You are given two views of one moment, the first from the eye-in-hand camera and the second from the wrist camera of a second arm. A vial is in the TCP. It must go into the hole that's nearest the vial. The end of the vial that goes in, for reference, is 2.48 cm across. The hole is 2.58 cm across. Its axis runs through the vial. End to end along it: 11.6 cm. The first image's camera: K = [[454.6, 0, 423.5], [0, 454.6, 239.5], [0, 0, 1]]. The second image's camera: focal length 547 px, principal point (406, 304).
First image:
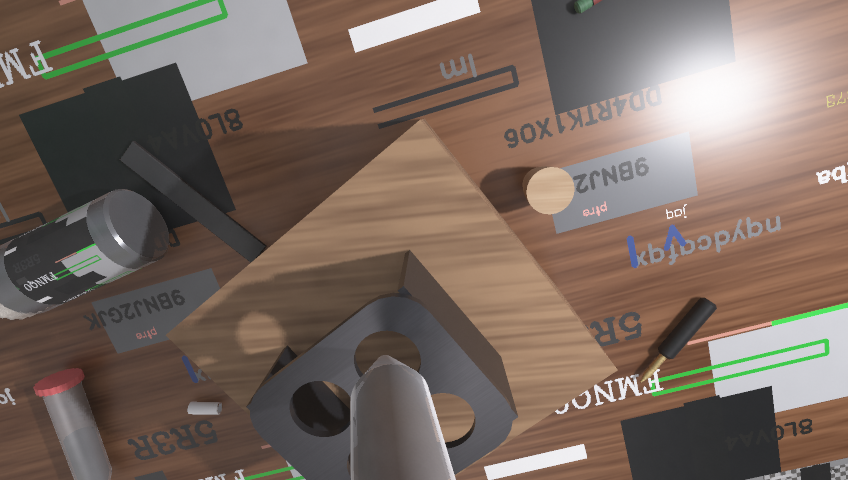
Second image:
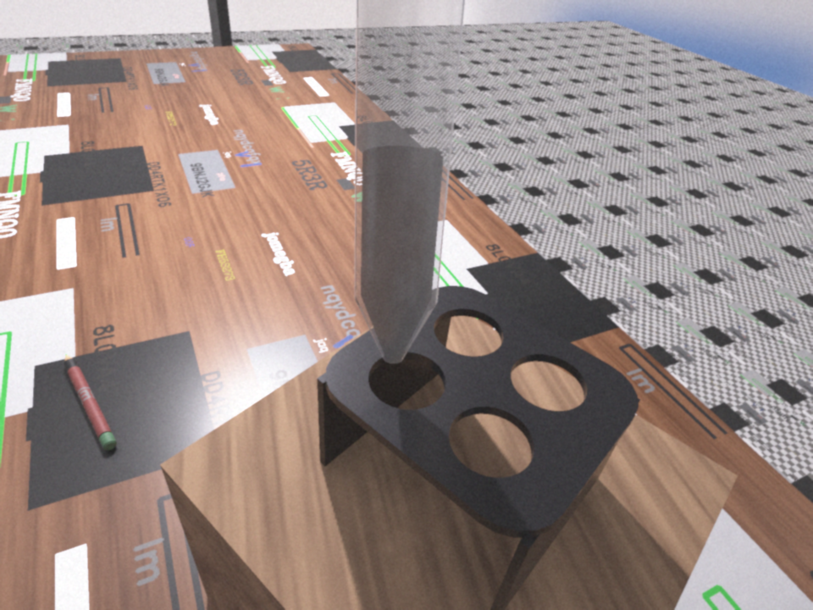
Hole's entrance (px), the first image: (387, 361)
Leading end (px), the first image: (384, 362)
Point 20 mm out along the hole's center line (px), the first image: (381, 391)
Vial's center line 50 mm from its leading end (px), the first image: (400, 464)
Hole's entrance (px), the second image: (407, 379)
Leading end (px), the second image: (393, 357)
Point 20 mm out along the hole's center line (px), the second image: (412, 334)
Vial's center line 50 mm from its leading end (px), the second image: (400, 207)
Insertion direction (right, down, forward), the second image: [-0.08, 0.77, 0.64]
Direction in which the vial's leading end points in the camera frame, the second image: [-0.05, 0.87, 0.49]
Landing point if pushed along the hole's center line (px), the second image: (391, 379)
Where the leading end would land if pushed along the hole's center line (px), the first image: (387, 348)
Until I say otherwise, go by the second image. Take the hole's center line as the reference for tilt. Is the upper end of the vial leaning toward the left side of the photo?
Yes
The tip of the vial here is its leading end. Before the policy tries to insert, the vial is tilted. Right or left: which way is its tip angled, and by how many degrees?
Right, 2.2 degrees
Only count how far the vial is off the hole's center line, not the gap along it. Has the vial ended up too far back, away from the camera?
No
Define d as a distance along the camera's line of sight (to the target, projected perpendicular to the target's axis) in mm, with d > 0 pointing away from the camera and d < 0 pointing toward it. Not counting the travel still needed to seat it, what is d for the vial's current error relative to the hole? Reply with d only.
-1
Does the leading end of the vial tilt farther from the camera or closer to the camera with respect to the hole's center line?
Closer
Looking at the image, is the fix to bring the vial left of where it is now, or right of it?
The fix is to bring it right.
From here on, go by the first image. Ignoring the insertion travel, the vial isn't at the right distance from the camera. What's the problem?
It's too close to the camera.
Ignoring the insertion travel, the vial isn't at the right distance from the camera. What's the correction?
Move it farther from the camera.
